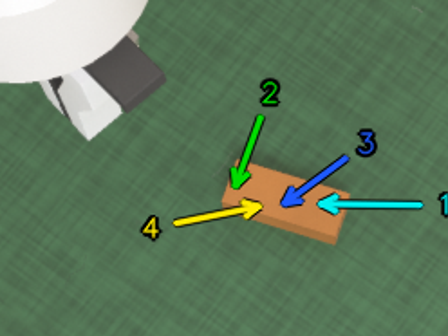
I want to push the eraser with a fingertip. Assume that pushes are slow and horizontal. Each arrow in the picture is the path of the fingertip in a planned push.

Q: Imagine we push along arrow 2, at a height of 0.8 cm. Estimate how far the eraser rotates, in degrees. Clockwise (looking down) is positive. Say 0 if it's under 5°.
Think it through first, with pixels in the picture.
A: The push goes from [260, 117] to [235, 185].
In the picture, it goes mostly down.
The center of mass is at [286, 202].
The push's line passes left of the center of mass.
Pushing down, left of the center of mass, turns it counterclockwise.
Answer: -34
